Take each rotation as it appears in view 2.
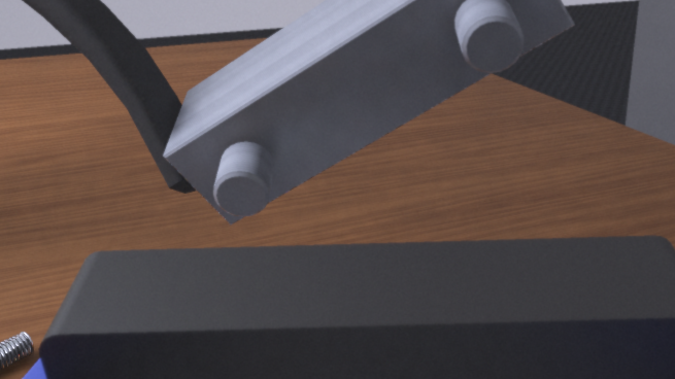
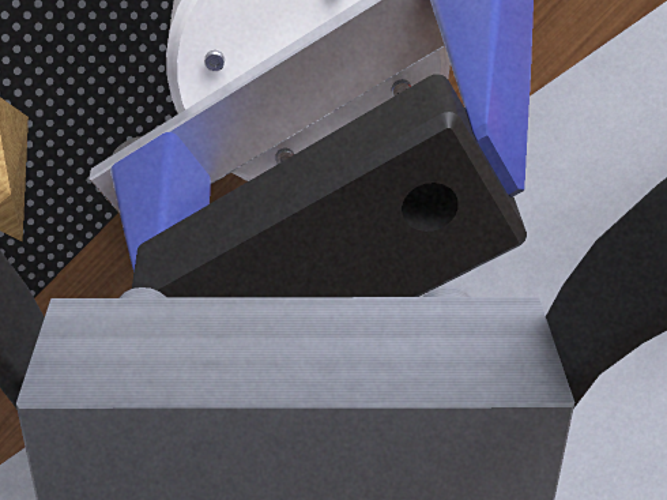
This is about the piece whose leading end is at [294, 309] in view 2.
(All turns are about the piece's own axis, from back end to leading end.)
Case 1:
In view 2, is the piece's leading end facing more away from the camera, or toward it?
Away
